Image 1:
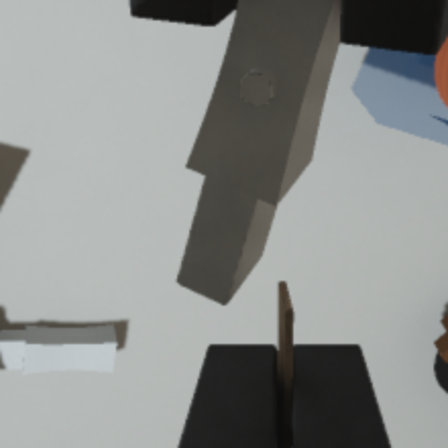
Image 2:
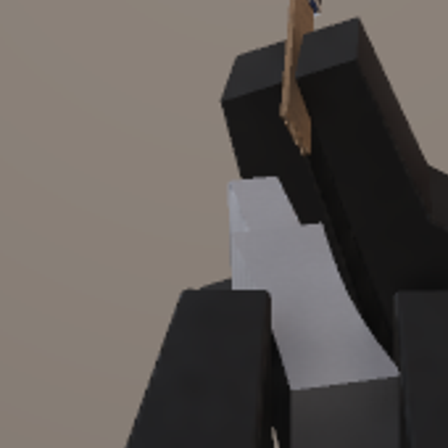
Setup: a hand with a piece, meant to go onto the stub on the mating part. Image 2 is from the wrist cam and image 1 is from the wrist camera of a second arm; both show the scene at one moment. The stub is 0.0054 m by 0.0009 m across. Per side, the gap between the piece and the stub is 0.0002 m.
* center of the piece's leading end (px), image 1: (220, 270)
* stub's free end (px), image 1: (285, 294)
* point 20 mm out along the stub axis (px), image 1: (288, 117)
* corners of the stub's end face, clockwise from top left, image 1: (278, 280), (286, 279), (293, 310), (285, 310)
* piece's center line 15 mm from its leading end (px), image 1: (258, 136)
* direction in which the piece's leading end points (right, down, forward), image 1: [-0.25, 0.91, 0.34]
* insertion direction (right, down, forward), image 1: [-0.01, 0.95, 0.31]
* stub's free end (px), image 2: (295, 135)
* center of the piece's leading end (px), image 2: (253, 221)
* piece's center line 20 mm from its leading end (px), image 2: (295, 320)
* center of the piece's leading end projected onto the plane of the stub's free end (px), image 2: (256, 193)
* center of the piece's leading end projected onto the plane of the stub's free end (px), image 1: (220, 324)

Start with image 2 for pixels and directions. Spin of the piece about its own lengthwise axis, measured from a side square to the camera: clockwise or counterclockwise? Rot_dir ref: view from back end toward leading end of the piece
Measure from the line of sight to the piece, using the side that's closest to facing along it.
clockwise

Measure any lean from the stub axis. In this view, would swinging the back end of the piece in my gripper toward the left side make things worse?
No

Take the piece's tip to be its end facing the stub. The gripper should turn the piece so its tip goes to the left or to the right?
So the tip goes to the right.

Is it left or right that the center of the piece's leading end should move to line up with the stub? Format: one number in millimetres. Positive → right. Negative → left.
3.8

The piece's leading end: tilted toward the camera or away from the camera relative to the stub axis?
away

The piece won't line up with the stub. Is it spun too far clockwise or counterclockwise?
It's spun 27° too far clockwise.

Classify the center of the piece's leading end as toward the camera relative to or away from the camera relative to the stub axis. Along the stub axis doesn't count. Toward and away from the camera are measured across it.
away

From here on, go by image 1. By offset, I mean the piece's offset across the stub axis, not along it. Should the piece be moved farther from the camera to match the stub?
Yes
